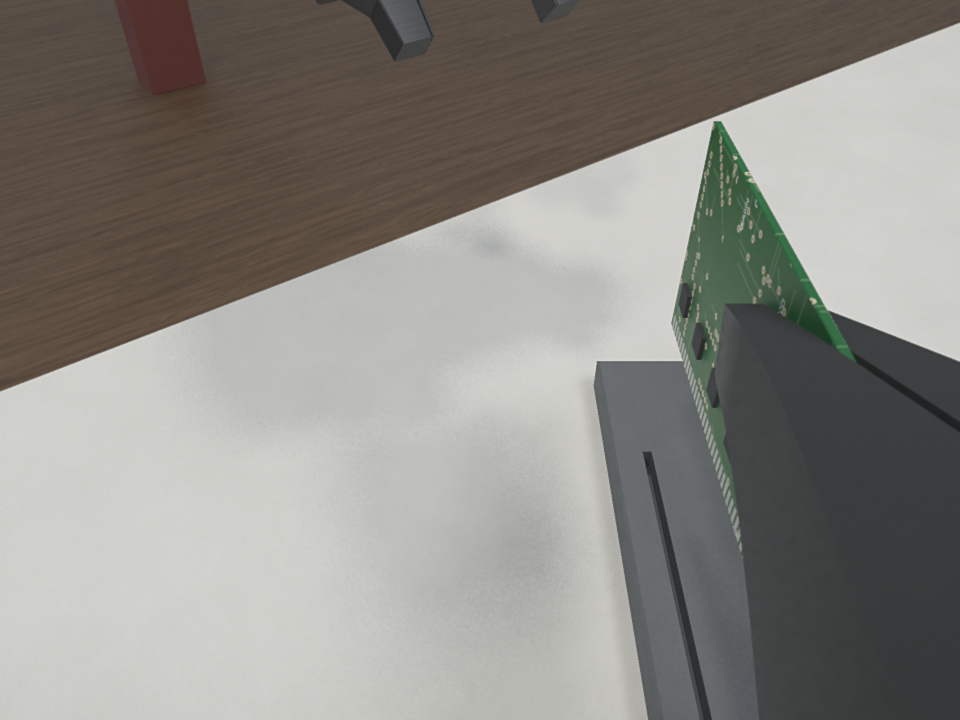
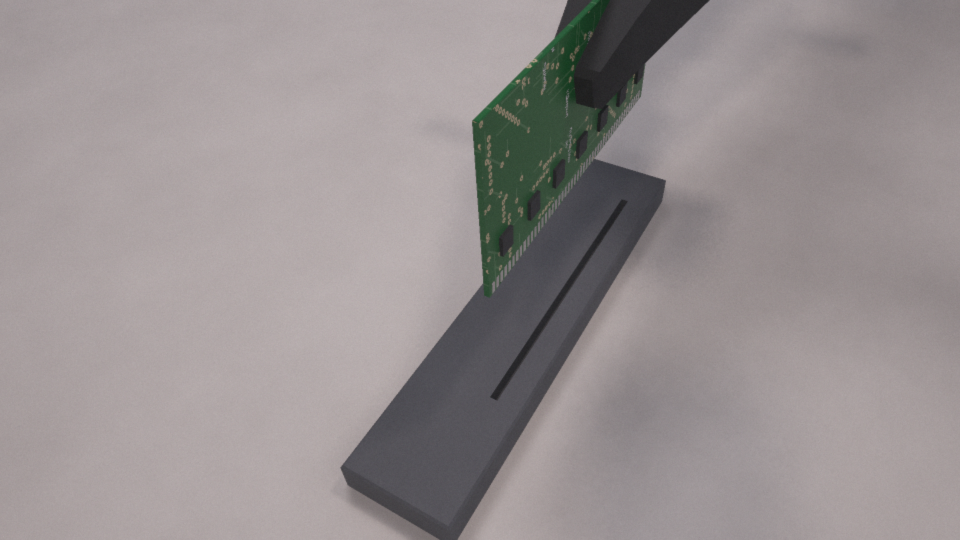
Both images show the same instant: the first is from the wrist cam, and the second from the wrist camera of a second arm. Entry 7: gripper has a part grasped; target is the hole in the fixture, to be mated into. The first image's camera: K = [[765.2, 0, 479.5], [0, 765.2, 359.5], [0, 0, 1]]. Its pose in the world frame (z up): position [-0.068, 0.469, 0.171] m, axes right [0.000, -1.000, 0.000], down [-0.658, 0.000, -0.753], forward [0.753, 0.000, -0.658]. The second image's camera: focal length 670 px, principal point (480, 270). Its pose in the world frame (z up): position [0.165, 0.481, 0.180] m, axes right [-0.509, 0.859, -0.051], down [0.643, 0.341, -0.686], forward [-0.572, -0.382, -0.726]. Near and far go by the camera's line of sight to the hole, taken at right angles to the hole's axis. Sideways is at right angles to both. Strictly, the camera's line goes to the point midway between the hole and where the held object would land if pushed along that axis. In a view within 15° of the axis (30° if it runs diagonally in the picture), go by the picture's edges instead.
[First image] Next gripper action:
It's lined up and straight, so slide it straight in.
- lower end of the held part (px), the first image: (723, 485)
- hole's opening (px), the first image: (682, 614)
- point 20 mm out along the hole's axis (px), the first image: (699, 563)
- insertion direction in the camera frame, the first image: [0.00, 0.75, 0.66]
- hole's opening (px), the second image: (567, 286)
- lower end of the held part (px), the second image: (573, 182)
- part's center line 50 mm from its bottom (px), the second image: (584, 13)
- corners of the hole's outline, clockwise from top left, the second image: (619, 201), (626, 203), (500, 396), (492, 392)
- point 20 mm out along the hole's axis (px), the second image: (570, 244)
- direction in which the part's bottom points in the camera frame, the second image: [0.05, 0.69, 0.73]
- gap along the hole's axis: 45.2 mm
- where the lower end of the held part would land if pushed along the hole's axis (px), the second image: (567, 287)
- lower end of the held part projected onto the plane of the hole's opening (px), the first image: (682, 612)
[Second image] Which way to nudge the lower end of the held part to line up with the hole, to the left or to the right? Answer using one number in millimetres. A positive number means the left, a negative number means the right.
-0.1
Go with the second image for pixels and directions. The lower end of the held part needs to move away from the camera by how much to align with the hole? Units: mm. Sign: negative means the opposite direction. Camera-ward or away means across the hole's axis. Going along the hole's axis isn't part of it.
0.3
